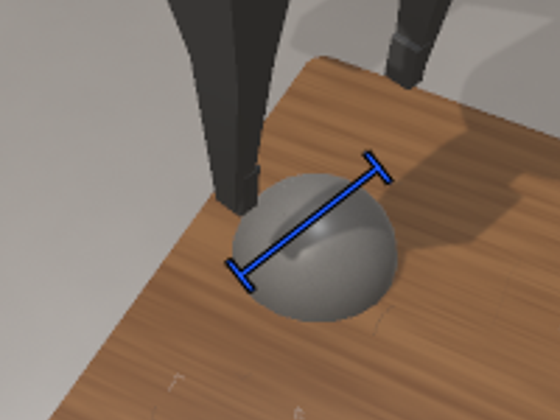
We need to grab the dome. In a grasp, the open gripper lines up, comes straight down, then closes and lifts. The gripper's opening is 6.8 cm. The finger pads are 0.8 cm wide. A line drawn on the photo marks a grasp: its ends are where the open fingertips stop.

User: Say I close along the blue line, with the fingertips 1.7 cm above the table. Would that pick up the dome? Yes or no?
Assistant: No
